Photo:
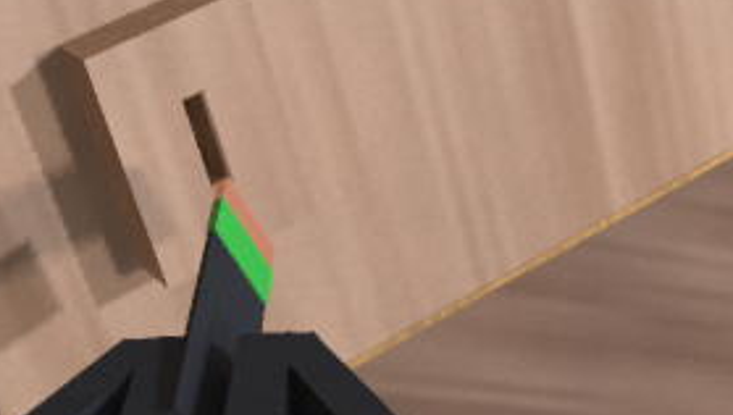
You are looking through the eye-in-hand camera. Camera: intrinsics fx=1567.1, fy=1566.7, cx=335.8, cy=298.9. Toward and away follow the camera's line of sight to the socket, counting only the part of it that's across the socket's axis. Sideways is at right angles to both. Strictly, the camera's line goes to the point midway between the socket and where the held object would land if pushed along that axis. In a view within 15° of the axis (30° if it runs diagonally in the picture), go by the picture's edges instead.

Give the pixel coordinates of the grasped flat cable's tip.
(246, 215)
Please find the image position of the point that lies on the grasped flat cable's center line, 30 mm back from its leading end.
(212, 406)
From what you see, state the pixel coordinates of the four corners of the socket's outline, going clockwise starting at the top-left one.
(183, 101), (201, 93), (229, 178), (212, 187)
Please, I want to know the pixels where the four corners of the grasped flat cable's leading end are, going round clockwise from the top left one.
(217, 181), (226, 176), (274, 249), (265, 254)
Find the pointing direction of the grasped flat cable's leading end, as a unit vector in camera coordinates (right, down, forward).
[0.02, -0.46, 0.89]
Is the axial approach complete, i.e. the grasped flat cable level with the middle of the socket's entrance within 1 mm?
no
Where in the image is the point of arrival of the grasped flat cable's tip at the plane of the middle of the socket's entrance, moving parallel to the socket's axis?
(193, 182)
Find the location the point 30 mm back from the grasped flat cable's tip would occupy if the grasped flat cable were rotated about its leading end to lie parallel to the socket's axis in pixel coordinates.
(449, 343)
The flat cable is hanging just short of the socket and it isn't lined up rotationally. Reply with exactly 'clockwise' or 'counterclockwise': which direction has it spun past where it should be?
counterclockwise
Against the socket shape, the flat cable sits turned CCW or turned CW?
CCW
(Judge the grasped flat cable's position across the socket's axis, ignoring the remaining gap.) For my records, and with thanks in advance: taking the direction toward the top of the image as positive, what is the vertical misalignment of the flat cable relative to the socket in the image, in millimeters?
-3.7 mm
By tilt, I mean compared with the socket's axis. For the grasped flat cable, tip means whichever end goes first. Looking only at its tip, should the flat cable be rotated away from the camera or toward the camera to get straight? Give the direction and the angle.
Toward the camera, 22.5°
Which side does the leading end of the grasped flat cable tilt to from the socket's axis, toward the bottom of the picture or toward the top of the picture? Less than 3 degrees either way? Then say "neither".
up
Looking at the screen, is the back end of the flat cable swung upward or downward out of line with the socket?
downward
